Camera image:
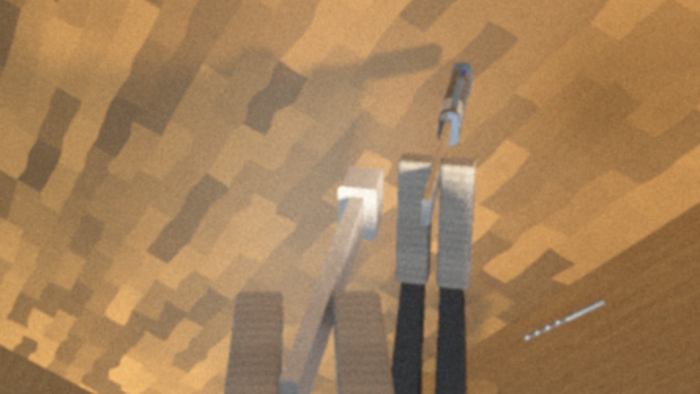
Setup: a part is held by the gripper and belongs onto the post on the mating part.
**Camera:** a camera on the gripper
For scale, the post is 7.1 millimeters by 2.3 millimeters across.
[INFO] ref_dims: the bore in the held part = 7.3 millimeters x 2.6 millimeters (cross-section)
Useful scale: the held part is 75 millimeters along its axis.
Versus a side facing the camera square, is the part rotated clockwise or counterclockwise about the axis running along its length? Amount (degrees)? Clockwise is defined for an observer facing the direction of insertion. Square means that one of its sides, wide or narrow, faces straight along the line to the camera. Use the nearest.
17° counterclockwise
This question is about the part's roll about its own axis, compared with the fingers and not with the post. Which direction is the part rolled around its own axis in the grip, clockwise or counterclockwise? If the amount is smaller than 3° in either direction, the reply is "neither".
neither
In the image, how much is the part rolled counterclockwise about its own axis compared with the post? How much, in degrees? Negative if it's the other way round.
-1
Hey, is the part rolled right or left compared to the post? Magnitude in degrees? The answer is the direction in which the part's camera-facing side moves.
1° right
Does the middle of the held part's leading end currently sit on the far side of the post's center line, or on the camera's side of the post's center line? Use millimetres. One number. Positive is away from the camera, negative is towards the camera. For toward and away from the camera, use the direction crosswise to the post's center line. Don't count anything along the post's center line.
-0.8
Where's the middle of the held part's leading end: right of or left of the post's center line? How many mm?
16.0 mm left
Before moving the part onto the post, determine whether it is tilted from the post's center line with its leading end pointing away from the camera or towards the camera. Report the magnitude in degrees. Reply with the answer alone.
3° towards
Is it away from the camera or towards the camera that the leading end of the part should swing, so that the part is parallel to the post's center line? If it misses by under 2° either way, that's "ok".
Away
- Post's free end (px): [426, 212]
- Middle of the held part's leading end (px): [365, 191]
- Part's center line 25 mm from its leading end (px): [346, 245]
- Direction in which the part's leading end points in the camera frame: [0.24, -0.35, 0.91]
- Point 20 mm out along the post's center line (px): [416, 250]
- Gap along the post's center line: 2.7 mm
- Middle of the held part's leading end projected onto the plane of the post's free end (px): [367, 187]
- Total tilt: 4°
